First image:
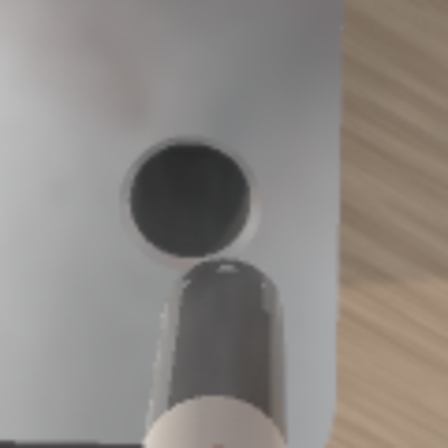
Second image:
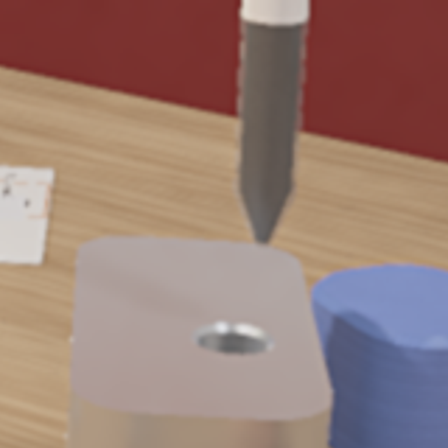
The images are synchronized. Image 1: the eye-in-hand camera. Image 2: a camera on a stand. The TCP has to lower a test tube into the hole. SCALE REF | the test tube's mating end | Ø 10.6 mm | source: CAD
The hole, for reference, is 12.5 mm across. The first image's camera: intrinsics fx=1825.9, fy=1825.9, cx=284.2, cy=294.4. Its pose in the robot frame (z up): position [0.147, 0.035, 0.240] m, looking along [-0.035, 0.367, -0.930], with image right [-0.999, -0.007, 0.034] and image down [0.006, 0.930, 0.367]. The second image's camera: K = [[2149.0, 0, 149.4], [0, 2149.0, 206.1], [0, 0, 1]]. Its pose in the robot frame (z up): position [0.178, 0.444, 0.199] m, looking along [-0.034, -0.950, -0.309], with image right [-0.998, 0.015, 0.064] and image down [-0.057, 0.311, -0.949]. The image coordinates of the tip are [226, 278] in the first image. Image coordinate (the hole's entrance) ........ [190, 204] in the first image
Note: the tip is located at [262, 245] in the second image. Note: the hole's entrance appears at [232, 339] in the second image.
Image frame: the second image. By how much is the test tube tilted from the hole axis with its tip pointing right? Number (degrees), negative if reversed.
+2

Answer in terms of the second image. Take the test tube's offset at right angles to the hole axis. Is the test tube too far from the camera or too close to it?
Too close to the camera, by 1 mm.

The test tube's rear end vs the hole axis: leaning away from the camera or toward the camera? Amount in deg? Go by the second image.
away, 1°

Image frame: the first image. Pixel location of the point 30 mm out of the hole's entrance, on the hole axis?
[185, 315]

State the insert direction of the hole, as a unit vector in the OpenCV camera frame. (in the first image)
[-0.03, -0.37, 0.93]

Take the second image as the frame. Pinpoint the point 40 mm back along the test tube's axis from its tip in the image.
[274, 16]

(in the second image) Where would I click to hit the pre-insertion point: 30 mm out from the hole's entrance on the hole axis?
[246, 174]

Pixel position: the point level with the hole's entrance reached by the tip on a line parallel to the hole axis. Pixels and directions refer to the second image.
[253, 342]

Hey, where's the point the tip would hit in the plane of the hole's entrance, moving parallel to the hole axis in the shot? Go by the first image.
[225, 216]
